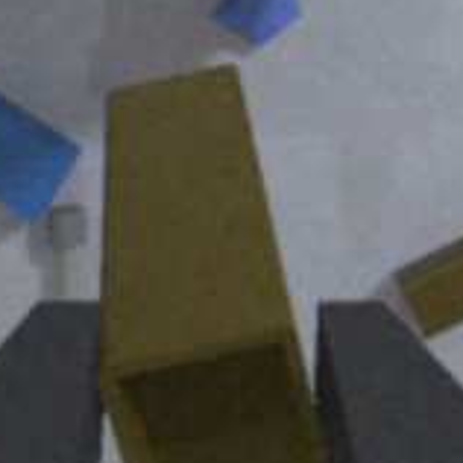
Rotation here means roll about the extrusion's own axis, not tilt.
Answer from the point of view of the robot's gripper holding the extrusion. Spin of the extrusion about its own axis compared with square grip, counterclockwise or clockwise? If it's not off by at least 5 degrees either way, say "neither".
counterclockwise
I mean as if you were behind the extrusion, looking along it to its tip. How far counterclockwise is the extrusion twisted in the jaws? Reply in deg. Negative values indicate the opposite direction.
12
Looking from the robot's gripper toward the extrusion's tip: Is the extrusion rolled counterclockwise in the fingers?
yes
